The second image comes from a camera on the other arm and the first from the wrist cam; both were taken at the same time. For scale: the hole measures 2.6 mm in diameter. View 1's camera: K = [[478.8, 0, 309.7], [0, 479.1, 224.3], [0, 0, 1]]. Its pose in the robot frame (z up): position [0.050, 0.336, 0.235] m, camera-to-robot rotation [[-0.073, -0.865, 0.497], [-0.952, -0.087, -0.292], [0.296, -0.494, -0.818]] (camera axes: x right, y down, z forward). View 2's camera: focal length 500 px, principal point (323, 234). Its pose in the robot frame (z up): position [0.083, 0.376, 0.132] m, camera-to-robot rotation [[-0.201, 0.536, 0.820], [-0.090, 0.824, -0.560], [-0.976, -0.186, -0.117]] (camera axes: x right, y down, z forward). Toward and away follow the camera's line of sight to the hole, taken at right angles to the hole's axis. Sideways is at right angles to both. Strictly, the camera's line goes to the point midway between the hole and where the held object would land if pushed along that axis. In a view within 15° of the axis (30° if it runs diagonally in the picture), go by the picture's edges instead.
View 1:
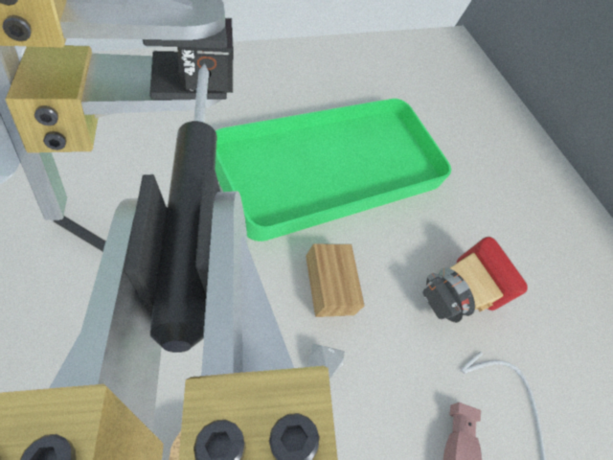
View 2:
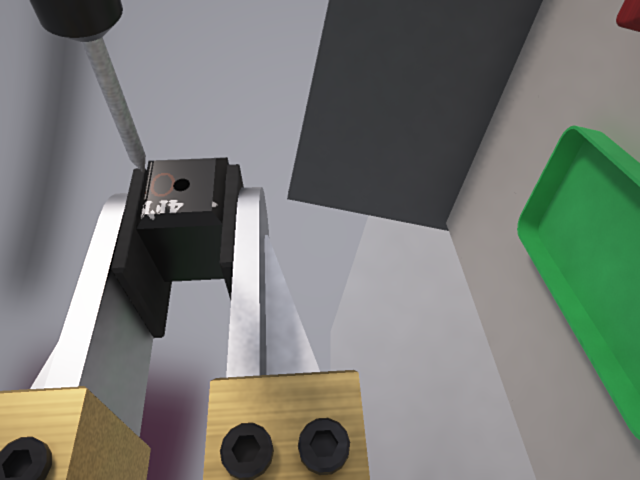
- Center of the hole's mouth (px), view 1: (206, 73)
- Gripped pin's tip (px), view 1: (204, 64)
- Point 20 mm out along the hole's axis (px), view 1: (205, 121)
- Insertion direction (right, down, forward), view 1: [-0.13, -0.75, 0.65]
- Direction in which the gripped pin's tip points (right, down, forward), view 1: [-0.08, -0.78, 0.62]
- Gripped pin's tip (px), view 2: (143, 171)
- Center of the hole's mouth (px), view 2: (181, 184)
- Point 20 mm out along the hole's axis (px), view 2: (143, 78)
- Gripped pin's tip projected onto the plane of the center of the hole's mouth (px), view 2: (150, 187)
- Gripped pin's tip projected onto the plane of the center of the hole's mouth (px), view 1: (204, 56)

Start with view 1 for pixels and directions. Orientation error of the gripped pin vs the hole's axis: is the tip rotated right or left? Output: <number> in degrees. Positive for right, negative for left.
2

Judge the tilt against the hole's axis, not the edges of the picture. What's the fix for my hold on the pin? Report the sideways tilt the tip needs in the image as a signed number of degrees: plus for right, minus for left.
-2°

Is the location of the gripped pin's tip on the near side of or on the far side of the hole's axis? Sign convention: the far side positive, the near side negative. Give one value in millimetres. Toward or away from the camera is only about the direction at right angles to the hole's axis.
-5

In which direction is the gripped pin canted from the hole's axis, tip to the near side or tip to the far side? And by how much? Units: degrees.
3 deg to the near side
